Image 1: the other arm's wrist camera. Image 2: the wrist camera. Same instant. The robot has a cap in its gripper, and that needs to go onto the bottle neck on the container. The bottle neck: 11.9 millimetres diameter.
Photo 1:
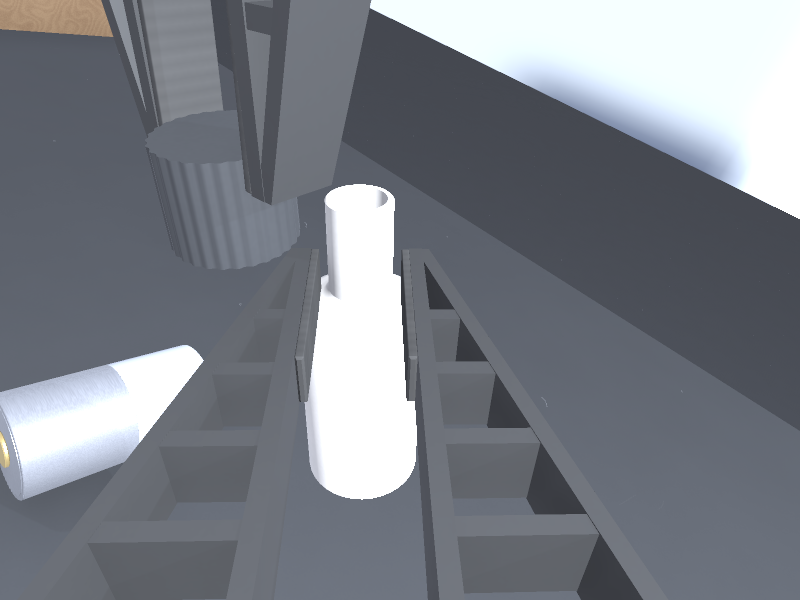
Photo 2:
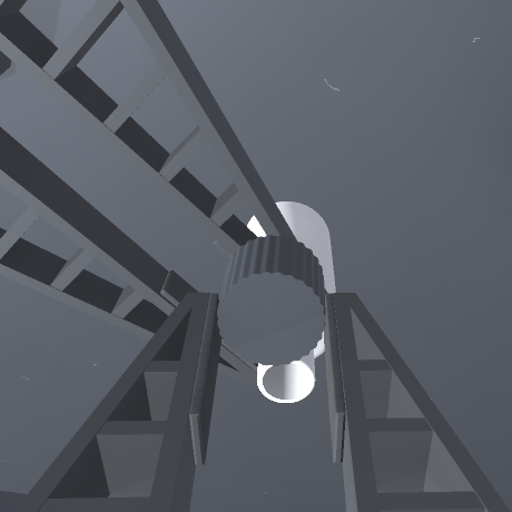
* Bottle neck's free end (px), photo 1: [359, 198]
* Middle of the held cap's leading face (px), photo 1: [236, 234]
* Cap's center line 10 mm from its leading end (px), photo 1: [225, 168]
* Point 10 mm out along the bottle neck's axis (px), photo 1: [358, 141]
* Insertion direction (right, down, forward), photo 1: [-0.03, 0.83, 0.56]
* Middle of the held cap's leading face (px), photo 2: [275, 280]
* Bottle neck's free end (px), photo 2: [286, 381]
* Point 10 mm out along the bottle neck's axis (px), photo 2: [286, 413]
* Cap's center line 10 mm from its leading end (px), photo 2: [272, 307]
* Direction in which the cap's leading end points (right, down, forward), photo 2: [-0.03, -0.52, 0.86]
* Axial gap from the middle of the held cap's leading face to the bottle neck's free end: 3.2 mm
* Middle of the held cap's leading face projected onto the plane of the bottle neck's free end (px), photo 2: [275, 271]
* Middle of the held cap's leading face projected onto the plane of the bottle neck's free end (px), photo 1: [239, 254]

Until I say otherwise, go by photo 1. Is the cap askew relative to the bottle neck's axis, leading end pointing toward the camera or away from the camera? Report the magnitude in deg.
Away, 3°

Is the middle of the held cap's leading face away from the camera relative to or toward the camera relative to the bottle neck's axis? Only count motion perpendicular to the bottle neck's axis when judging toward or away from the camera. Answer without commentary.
Toward

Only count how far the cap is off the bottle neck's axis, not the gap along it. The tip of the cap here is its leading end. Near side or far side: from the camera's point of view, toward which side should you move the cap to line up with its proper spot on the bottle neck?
Far side
